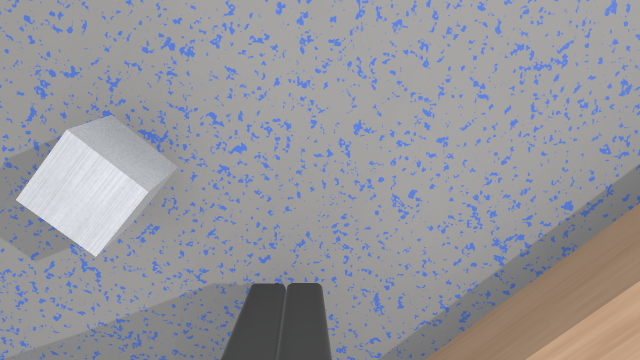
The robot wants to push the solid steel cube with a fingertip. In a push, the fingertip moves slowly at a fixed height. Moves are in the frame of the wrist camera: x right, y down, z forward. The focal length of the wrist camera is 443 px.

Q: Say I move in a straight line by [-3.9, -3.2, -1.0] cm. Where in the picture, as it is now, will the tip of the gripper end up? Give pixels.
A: [129, 201]

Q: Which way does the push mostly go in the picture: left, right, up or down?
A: left

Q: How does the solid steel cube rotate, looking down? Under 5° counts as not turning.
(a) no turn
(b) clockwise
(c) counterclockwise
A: a

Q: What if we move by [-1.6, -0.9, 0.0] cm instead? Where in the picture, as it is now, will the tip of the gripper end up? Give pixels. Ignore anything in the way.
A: [228, 285]

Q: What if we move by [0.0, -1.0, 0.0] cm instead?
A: [287, 280]
